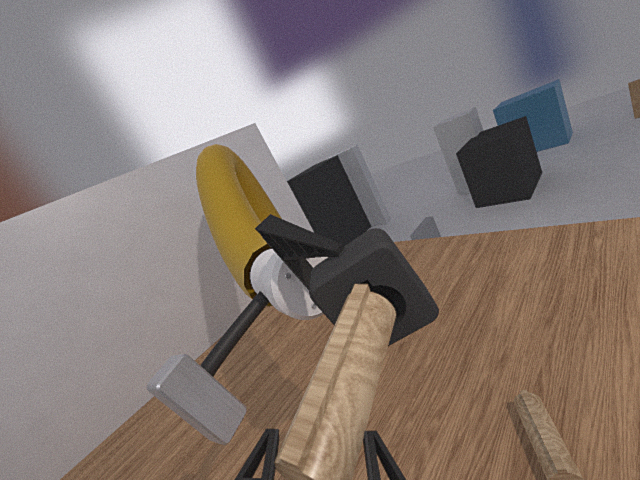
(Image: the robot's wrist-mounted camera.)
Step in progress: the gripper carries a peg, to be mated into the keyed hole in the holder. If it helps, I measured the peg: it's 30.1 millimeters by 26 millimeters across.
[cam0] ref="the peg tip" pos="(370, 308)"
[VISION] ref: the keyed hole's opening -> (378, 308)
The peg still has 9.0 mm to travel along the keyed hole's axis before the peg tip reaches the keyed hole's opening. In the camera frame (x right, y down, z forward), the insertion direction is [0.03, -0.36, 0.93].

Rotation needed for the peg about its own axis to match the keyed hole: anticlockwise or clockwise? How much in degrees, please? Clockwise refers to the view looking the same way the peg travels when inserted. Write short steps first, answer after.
Across its tip, its midline runs from (347, 306) to (395, 311)
Matched to the keyed hole, that would run from (350, 312) to (391, 304)
So it's rolled about 20° clockwise
Answer: 20 degrees anticlockwise
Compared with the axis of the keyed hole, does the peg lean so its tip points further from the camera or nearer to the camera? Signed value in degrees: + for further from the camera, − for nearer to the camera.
-11
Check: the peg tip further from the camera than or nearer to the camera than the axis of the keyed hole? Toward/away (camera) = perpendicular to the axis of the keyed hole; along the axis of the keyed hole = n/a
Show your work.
Tip at (370, 308), keyed hole at (378, 308)
Gap along the axis ≈ 9.0 mm
Pushed straight in, it lands at (367, 298)
Its miss has a component of 12.0 px nearer to the camera
Scale that way ≈ 1.56 px/mm
Offset = 12.0 / 1.56 = 7.7 mm
Answer: nearer
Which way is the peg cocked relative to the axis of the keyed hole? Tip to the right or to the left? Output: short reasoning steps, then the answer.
Tip at (370, 308)
50 mm back along its center line: (335, 406)
If it were straight, that would be at (390, 393)
The difference has a component of 58.5 px to the left
At about 2.67 px/mm, that's 58.5 / 2.67 = 21.9 mm
Its rear end leans asin(21.9 / 50) = 26° that way, so its tip points to the right
Answer: right
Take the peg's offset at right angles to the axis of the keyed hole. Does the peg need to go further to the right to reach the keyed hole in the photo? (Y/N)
Y
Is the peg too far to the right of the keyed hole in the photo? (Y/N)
N
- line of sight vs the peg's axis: 53 degrees
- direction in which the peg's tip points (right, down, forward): [0.40, -0.58, 0.71]
